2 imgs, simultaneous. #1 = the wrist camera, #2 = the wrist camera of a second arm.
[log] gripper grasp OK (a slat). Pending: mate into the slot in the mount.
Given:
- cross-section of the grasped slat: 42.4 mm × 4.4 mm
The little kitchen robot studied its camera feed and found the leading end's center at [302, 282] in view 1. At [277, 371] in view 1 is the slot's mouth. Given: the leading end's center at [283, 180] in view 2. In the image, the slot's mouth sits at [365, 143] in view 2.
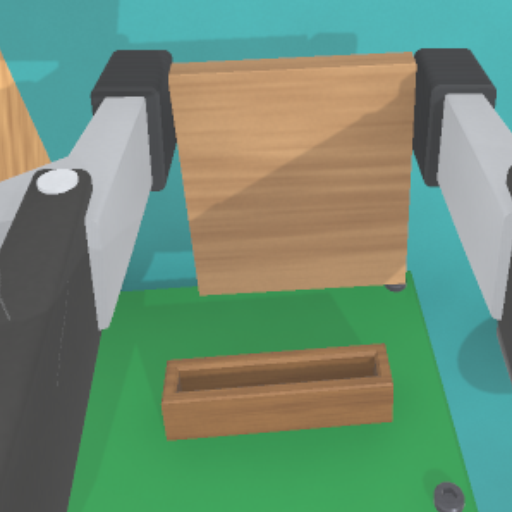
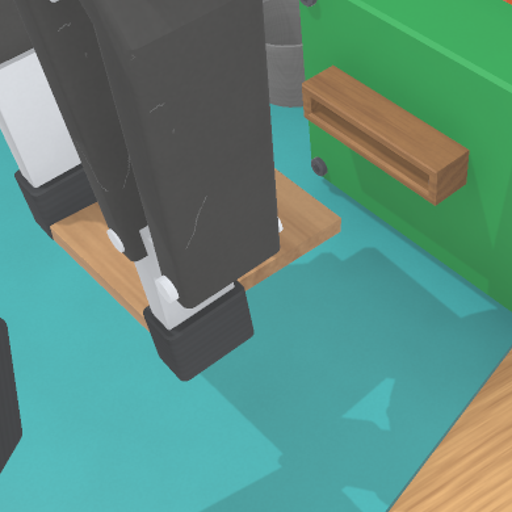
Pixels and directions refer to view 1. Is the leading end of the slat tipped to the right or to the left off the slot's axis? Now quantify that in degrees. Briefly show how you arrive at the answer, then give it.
Leading end at [302, 282]
50 mm back along its center line: [293, 76]
If it were straight, that would be at [293, 67]
The difference has a component of 1.8 px to the left
At about 5.66 px/mm, that's 1.8 / 5.66 = 0.3 mm
Its back end leans asin(0.3 / 50) = 0° that way
Final answer: 0°
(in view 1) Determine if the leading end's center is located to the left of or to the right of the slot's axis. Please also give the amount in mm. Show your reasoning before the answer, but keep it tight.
Leading end at [302, 282], slot at [277, 371]
Gap along the axis ≈ 22.4 mm
Pushed straight in, it lands at [305, 359]
Its miss has a component of 28.6 px to the right
Scale that way ≈ 4.55 px/mm
Offset = 28.6 / 4.55 = 6.3 mm
Final answer: right, 6.3 mm
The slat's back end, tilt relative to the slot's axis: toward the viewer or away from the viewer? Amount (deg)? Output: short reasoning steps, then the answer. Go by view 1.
Leading end at [302, 282]
50 mm back along its center line: [293, 76]
If it were straight, that would be at [293, 67]
The difference has a component of 8.5 px toward the viewer
At about 2.6 px/mm, that's 8.5 / 2.6 = 3.3 mm
Its back end leans asin(3.3 / 50) = 4° that way, so its leading end points away from the viewer
Final answer: toward, 4°
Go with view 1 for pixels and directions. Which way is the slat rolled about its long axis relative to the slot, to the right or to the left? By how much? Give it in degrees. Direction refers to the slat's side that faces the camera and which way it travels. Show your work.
Across its leading end, its midline runs from [200, 287] to [403, 276]
Matched to the slot, that would run from [200, 289] to [403, 274]
So it's rolled about 1° to the left
Final answer: left, 1°
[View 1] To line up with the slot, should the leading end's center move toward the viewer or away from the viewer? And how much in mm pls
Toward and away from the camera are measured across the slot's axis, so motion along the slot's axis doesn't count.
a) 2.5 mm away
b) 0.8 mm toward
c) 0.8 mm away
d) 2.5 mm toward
d
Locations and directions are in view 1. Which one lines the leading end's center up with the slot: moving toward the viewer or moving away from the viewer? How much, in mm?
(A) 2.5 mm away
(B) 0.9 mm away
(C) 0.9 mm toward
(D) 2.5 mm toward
D
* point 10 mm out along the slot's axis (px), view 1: [275, 337]
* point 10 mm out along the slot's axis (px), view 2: [336, 161]
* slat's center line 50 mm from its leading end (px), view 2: [113, 277]
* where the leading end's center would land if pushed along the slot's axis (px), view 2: [348, 139]
